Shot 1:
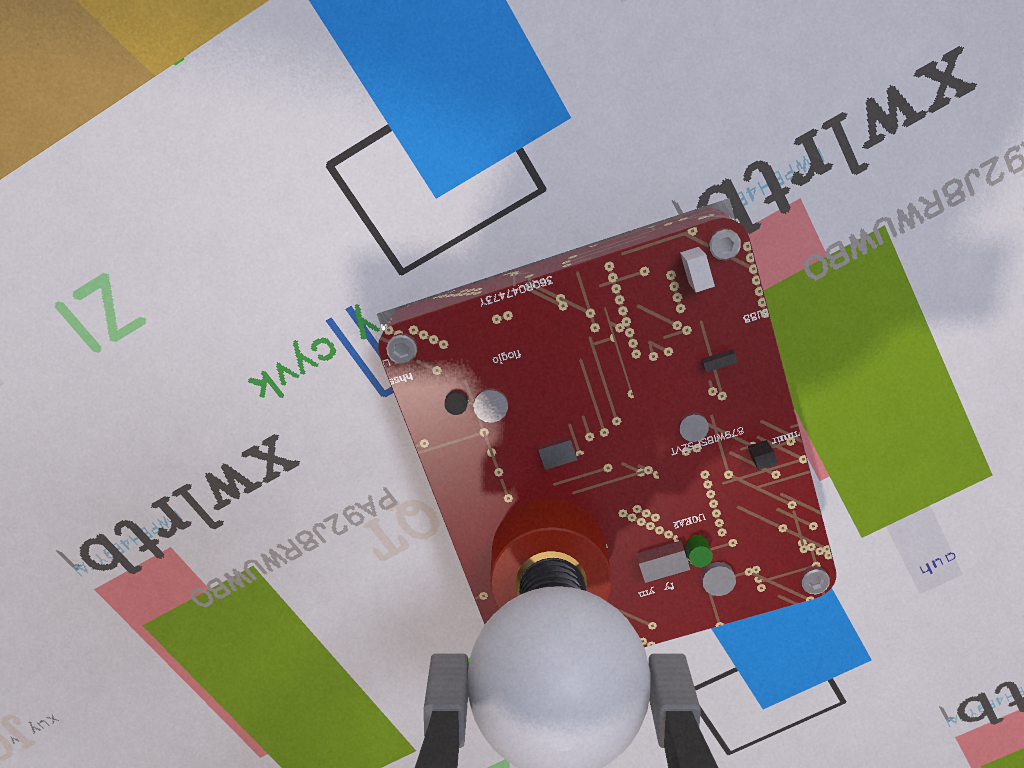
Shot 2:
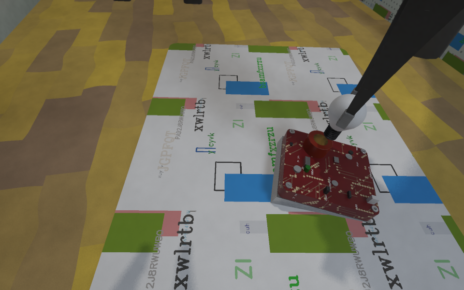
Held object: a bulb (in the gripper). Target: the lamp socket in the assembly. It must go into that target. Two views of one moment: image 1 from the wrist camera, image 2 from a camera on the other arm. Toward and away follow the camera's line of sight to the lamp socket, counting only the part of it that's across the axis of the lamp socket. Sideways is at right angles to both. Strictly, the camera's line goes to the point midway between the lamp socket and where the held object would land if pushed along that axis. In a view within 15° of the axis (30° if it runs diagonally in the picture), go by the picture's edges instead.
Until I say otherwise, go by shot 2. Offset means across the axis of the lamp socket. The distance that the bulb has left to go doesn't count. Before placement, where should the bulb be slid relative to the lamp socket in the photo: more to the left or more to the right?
It should be slid more to the left.
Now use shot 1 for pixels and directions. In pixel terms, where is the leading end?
(552, 586)
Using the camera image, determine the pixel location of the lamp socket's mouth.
(551, 583)
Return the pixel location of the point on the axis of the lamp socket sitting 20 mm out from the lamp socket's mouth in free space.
(554, 634)
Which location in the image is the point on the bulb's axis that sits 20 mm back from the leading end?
(555, 640)
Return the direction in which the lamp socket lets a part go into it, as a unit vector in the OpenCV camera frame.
[0.00, -0.31, 0.95]
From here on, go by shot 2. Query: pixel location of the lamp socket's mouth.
(320, 139)
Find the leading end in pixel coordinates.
(329, 135)
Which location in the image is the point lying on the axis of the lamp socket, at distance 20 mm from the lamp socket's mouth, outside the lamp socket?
(329, 126)
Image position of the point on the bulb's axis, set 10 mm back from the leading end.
(334, 128)
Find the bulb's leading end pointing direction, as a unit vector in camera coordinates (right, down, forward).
[-0.17, 0.63, 0.76]
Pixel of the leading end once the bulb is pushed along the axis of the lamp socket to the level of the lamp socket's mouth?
(325, 141)
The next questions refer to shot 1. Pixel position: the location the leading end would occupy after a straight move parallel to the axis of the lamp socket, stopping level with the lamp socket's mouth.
(550, 562)
